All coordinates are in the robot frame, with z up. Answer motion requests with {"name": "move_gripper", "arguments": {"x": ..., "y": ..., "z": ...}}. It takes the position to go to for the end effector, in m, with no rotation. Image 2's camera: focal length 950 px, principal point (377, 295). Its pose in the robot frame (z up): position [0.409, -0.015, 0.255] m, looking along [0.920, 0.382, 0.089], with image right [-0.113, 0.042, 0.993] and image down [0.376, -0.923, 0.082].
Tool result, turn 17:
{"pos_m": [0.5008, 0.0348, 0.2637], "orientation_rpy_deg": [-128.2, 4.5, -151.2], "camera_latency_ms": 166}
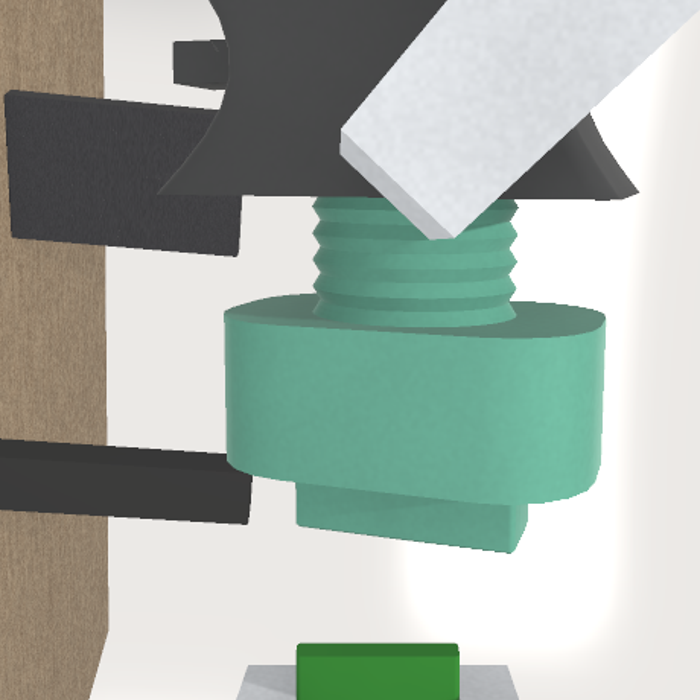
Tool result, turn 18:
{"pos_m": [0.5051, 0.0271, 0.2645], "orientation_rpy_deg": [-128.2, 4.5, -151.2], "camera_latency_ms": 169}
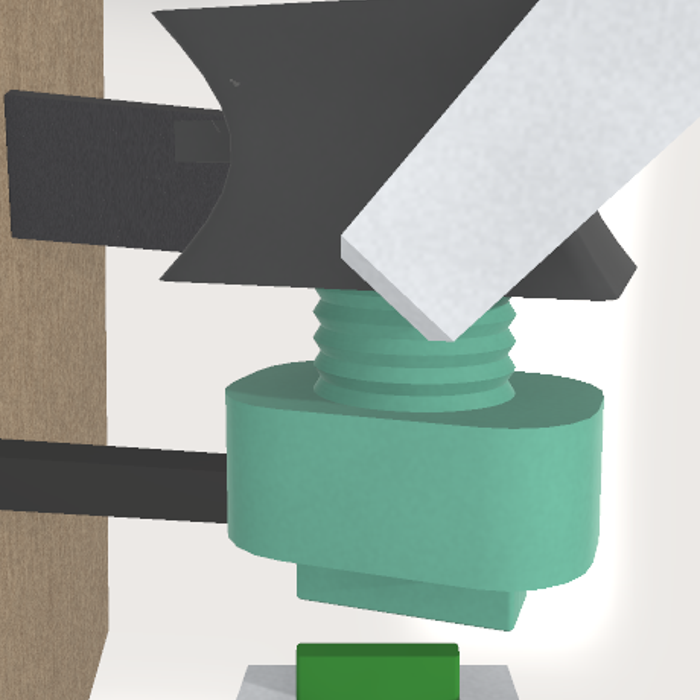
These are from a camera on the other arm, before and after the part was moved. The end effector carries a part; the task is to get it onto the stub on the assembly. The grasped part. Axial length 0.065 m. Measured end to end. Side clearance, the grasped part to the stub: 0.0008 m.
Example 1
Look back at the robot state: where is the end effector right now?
[0.5051, 0.0271, 0.2645]
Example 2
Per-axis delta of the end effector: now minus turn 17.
[0.0043, -0.0077, 0.0008]
